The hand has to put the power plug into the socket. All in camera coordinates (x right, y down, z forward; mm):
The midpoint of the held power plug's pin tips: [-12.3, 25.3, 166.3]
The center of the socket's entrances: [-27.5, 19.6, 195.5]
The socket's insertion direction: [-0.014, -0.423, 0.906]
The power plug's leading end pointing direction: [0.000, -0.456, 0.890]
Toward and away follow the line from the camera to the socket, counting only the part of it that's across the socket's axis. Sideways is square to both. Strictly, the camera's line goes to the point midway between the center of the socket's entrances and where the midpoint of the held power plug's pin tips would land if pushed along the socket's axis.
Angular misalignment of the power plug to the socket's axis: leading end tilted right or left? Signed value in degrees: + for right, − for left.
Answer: 0

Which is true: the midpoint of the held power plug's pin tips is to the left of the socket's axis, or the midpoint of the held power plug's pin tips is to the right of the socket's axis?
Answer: right

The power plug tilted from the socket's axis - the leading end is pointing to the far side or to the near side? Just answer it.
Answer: near side

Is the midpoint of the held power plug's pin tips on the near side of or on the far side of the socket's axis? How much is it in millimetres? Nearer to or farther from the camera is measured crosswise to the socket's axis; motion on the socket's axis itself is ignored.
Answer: 9.8 mm to the near side
